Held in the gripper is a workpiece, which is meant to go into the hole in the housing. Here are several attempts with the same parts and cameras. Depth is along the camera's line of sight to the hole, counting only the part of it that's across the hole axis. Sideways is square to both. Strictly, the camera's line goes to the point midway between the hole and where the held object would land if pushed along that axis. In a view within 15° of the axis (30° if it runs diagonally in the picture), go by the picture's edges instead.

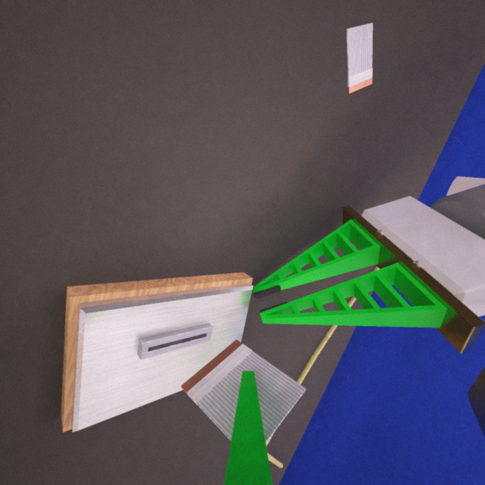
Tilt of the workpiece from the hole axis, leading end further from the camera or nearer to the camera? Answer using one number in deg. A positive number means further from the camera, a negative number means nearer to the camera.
-3
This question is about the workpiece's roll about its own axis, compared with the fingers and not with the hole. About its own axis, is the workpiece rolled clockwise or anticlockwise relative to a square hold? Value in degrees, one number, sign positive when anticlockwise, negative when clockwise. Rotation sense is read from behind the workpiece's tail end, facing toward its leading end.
6
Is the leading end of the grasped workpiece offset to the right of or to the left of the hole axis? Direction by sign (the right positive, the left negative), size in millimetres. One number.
5.1
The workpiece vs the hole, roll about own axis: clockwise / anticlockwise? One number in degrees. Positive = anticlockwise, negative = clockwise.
20
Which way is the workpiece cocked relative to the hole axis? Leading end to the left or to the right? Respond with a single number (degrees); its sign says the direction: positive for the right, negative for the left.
-8
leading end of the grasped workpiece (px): (211,361)
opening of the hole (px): (180,342)
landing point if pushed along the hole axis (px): (183,328)

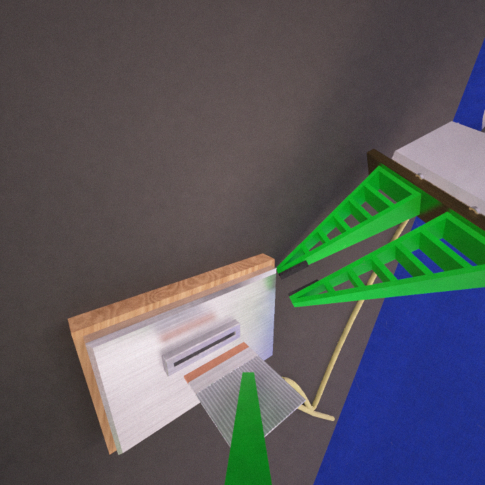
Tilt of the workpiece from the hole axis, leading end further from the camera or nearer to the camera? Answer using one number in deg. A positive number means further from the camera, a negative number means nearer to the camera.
0
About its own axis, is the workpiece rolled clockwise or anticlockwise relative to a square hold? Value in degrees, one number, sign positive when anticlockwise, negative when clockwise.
0
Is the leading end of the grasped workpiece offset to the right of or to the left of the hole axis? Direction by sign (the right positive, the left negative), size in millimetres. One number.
0.0
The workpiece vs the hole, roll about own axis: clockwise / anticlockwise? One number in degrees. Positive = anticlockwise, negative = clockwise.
0
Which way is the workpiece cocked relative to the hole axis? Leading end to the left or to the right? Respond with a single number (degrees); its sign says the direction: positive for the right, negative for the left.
0
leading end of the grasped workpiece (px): (216,358)
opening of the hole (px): (207,348)
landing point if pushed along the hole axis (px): (207,348)

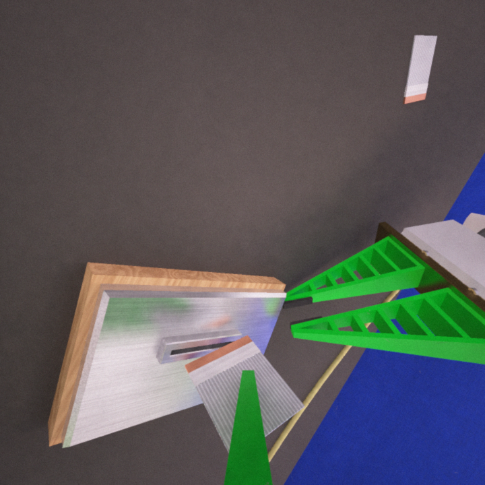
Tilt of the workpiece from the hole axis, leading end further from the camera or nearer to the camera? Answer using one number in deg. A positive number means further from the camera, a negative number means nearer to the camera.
-5
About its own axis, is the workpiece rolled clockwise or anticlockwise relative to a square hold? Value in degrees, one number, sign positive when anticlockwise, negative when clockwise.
0
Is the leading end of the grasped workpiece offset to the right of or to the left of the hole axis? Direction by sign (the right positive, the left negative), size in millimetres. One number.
3.4
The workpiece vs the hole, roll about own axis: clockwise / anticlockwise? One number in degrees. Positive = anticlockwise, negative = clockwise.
22
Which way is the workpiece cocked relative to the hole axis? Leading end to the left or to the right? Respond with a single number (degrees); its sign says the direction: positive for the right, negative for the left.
5
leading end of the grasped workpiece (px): (218,349)
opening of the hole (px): (205,347)
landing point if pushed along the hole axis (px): (216,347)

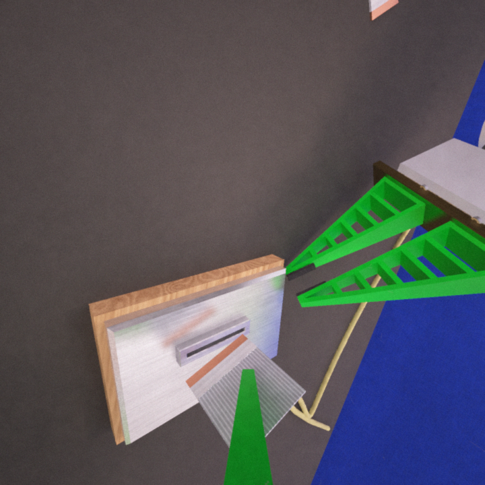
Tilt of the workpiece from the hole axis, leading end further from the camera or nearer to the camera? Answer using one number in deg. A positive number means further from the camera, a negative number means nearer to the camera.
0
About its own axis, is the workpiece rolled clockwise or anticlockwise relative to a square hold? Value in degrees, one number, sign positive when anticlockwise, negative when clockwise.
16
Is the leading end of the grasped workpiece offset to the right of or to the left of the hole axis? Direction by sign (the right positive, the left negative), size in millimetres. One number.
-5.0
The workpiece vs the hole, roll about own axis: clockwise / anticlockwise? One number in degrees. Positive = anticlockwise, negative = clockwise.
19
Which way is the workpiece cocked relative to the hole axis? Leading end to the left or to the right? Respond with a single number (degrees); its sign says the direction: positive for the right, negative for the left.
0
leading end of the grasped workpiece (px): (216,356)
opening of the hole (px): (218,341)
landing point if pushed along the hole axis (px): (207,347)

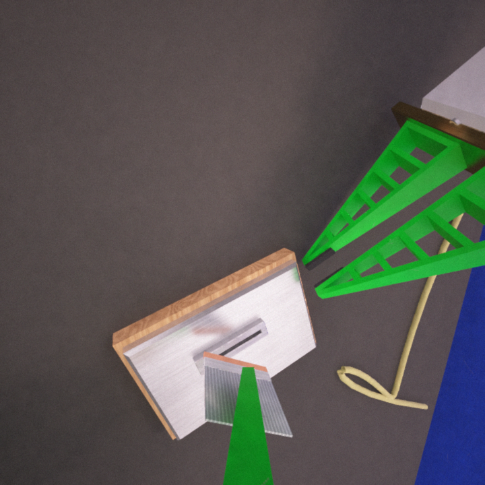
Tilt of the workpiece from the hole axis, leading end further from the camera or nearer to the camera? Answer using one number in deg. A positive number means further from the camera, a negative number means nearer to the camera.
12
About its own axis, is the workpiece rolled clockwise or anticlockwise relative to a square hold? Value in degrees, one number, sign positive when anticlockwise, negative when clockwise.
-23
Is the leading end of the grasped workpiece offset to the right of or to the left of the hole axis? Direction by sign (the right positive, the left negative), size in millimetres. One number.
-2.4
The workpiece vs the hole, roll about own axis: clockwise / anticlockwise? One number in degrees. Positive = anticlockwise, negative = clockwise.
-41
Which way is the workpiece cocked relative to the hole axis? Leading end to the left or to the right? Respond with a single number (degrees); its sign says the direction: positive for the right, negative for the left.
11
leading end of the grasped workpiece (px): (235,360)
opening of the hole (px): (234,347)
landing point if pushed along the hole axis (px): (229,350)

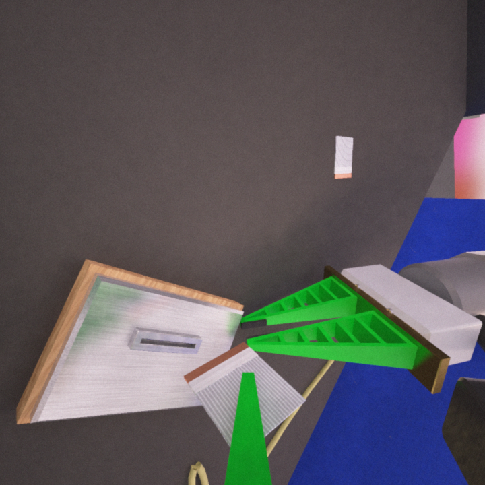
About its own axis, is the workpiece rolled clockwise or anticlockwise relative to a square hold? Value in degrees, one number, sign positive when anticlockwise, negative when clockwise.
0
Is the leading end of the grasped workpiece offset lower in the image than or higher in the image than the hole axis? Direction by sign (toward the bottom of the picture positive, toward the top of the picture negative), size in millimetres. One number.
-8.2
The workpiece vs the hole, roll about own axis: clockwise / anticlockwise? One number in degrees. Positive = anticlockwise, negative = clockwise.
35
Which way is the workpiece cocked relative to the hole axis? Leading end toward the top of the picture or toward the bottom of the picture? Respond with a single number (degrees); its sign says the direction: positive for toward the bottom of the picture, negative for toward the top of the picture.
-7
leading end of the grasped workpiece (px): (216,358)
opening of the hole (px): (170,343)
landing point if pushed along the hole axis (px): (183,331)

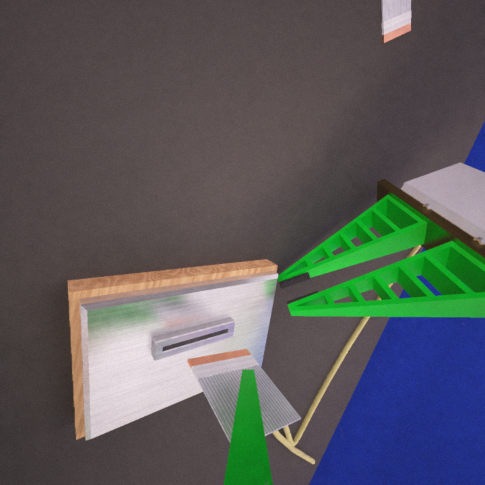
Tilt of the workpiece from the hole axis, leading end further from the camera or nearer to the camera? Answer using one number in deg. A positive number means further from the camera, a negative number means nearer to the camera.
-4
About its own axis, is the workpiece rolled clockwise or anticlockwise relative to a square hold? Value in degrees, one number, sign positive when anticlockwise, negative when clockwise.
-20
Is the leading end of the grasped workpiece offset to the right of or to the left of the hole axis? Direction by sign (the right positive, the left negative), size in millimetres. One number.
3.0
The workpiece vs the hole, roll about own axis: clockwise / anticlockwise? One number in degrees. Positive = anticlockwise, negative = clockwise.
-10
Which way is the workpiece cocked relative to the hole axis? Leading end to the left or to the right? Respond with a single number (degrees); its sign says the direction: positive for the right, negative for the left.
4
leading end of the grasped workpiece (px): (219,354)
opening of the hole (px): (198,339)
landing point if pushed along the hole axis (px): (210,343)

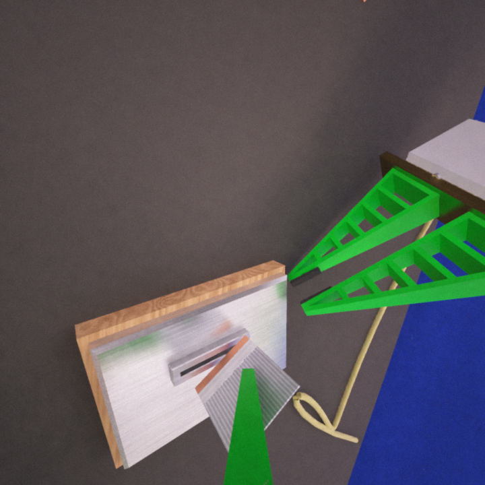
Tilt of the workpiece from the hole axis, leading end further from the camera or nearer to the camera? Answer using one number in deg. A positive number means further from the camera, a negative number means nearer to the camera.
7
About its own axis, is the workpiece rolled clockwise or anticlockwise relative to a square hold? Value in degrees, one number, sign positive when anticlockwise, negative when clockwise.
30
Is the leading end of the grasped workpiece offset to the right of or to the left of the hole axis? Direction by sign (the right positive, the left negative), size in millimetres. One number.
1.2
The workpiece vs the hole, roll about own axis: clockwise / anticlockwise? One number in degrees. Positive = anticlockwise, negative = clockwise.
29
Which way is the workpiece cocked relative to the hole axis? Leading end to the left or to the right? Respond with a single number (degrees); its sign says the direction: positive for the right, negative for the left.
2
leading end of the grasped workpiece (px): (221,361)
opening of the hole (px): (215,357)
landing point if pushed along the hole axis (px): (220,359)
